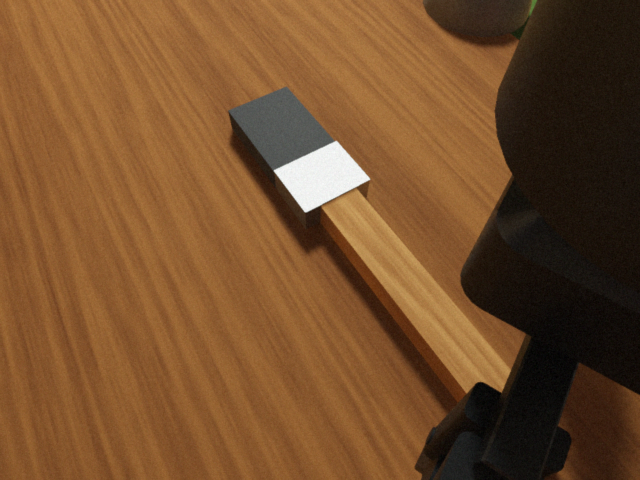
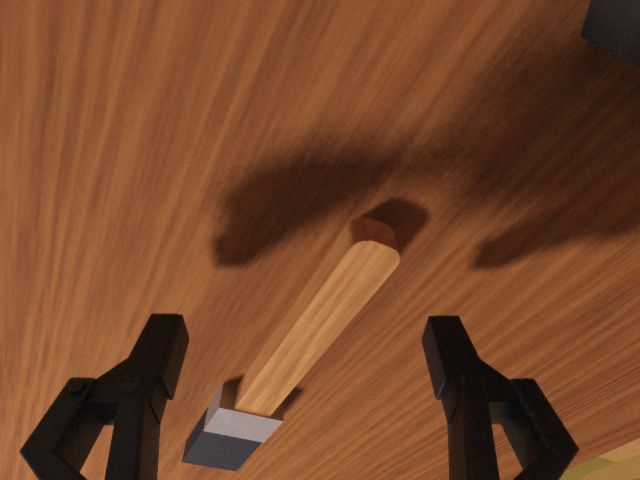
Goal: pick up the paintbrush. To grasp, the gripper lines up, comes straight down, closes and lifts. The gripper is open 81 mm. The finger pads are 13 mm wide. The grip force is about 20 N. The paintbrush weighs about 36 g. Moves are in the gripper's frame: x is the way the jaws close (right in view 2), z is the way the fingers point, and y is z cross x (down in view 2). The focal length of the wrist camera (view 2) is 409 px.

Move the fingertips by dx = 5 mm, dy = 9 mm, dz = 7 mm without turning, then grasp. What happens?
The fingers miss it, and close on air.

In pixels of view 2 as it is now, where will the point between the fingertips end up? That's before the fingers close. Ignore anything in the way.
(320, 327)

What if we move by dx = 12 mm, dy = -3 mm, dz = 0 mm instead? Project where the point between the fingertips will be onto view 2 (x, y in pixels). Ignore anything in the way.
(342, 321)

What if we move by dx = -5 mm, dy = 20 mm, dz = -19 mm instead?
(290, 409)

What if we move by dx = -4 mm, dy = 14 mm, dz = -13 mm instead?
(293, 383)

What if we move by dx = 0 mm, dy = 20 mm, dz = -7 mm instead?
(306, 377)

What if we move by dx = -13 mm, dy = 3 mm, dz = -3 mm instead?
(267, 340)
